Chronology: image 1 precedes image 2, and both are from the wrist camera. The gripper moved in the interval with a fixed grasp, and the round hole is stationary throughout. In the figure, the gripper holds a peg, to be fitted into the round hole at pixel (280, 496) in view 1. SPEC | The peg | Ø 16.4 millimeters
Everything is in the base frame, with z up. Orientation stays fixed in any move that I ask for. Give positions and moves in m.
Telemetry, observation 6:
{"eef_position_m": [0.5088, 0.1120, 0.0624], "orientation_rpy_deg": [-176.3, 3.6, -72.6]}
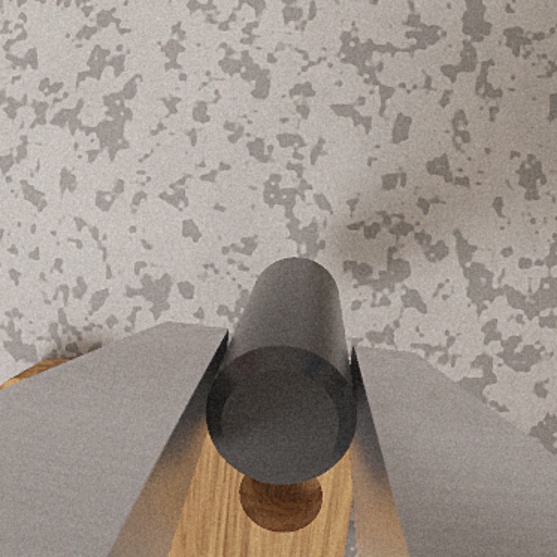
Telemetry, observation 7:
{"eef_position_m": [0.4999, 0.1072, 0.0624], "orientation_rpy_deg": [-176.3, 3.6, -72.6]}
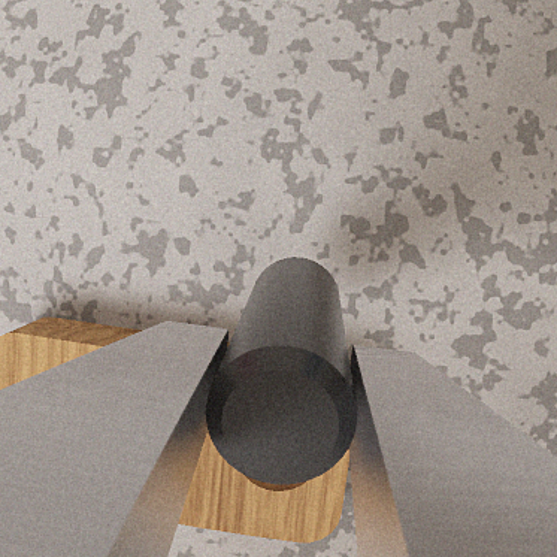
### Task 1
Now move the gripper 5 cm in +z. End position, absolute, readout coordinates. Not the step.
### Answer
[0.4999, 0.1072, 0.1124]
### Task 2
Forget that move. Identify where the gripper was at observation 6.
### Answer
[0.5088, 0.1120, 0.0624]
